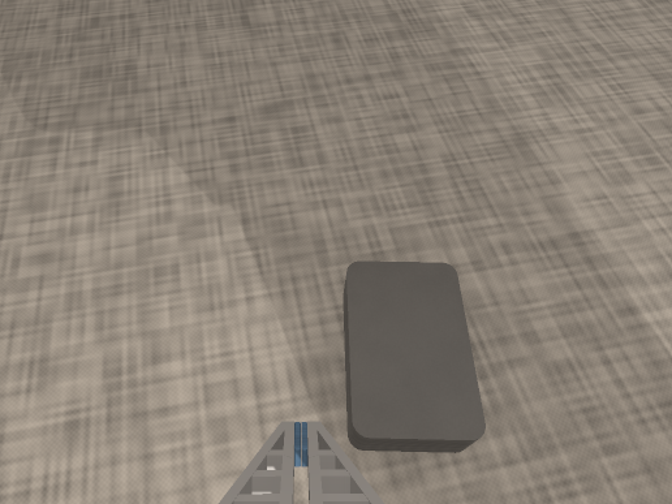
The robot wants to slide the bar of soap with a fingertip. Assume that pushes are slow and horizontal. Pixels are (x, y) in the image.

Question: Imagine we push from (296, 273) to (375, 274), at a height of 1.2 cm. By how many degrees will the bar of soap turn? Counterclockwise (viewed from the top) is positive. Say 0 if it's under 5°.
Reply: -24
